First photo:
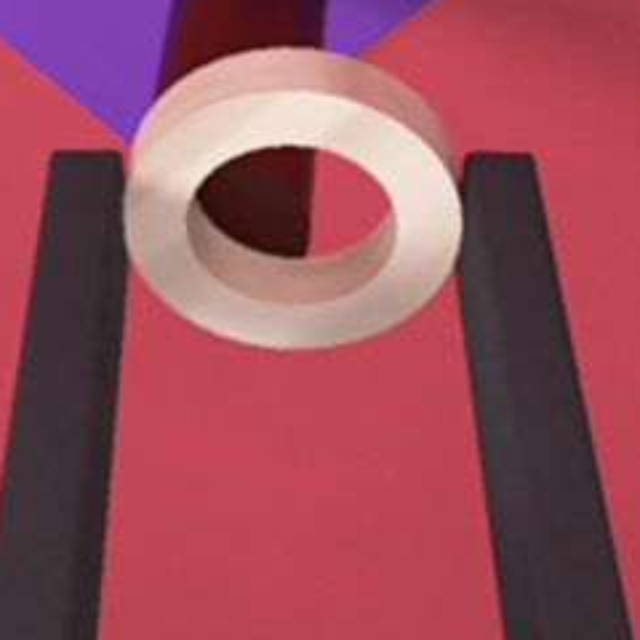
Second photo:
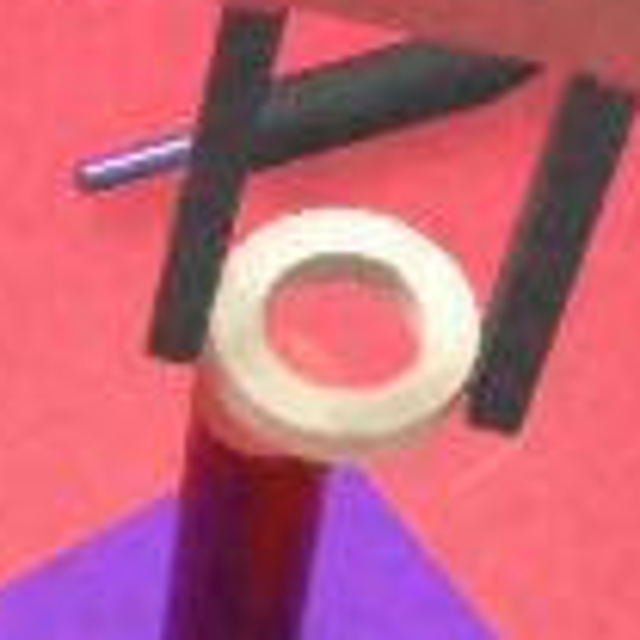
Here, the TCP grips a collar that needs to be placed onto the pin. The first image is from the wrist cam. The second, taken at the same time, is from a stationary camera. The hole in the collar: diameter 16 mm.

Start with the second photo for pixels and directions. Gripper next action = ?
Move the collar 6.0 mm left and 5.6 mm towards the camera. Then push it straight on.
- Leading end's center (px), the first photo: (294, 181)
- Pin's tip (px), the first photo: (220, 230)
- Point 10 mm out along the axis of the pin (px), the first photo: (208, 317)
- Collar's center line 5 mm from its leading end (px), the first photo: (292, 223)
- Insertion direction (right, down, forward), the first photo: [0.02, -0.67, 0.74]
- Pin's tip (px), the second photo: (267, 392)
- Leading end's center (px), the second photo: (338, 351)
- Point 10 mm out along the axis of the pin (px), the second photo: (276, 334)
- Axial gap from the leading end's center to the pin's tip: 0.4 mm
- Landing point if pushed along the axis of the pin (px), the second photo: (337, 353)
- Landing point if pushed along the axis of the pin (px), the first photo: (295, 178)
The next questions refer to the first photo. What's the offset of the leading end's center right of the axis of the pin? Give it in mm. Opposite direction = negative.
5.4
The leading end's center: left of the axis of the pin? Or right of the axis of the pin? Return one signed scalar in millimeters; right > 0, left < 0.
5.4
